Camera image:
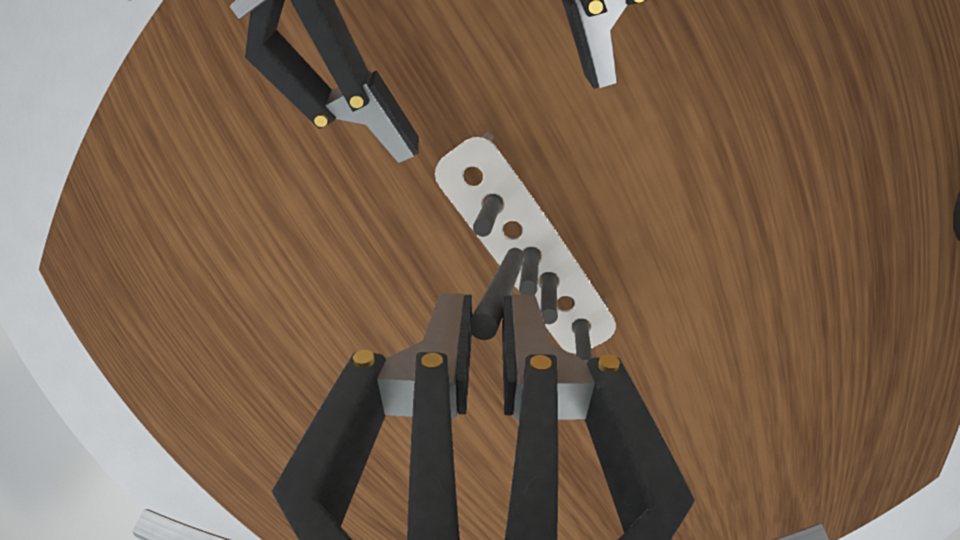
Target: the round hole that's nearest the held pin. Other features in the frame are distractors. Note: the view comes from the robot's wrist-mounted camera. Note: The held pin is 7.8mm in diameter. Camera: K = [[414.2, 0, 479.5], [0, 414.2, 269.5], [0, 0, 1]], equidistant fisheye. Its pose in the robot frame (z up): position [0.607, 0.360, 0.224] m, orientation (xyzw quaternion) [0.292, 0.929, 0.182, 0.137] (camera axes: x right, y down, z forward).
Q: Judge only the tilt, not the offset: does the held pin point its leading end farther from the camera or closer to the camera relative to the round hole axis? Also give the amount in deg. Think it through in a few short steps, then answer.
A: Leading end at (515, 256)
50 mm back along its center line: (495, 300)
If it were straight, that would be at (503, 319)
The difference has a component of 16.0 px closer to the camera
At about 2.79 px/mm, that's 16.0 / 2.79 = 5.7 mm
Its tail end leans asin(5.7 / 50) = 7° that way, so its leading end points farther from the camera
So: 7° farther

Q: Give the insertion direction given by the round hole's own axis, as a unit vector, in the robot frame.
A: [0.00, 0.00, -1.00]

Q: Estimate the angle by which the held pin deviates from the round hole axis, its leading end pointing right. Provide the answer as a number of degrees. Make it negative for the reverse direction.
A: 4

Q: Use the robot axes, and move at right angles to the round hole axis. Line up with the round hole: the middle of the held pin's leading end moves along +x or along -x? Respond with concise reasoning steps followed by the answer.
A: Move right ≈ -3.6 mm, along [-0.70, 0.72, 0.00]
Move farther from the camera ≈ -0.1 mm, along [0.72, 0.70, 0.00]
x: -3.6 × -0.7 + -0.1 × 0.72 = 2.4 mm
So: +x

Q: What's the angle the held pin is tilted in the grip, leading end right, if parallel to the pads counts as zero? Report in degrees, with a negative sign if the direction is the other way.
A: 10

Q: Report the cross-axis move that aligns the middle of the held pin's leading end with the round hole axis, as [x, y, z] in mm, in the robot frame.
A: [2.5, -2.6, 0.0]

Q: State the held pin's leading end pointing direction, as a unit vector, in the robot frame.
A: [0.03, 0.13, -0.99]
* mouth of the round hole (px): (512, 230)
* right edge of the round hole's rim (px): (522, 232)
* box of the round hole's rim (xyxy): [502, 221, 522, 240]
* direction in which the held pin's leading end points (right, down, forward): [0.20, -0.30, 0.93]
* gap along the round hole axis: 30.2 mm
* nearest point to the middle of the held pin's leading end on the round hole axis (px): (507, 254)
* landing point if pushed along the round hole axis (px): (519, 232)
